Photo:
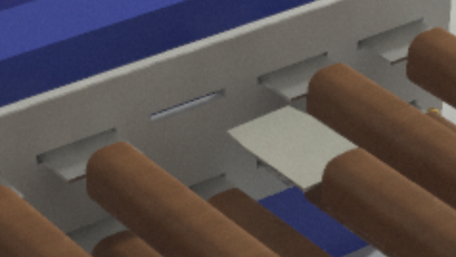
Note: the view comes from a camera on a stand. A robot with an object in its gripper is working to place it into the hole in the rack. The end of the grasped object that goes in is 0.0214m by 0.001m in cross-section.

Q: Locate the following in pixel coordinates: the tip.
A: x=257, y=119
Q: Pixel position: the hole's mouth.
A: x=188, y=105
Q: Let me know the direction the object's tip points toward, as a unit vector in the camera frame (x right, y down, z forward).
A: [-0.59, -0.52, 0.61]
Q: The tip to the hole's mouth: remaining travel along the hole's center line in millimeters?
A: 19.8 mm
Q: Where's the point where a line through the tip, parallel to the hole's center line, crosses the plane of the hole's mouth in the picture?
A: x=211, y=87
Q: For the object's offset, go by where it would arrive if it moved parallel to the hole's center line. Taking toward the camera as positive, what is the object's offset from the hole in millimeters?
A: -3.2 mm
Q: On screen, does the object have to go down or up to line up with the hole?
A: Down
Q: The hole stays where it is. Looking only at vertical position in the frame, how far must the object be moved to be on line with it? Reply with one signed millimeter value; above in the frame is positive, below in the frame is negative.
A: -7.1 mm
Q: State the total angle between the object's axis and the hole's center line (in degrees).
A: 0°
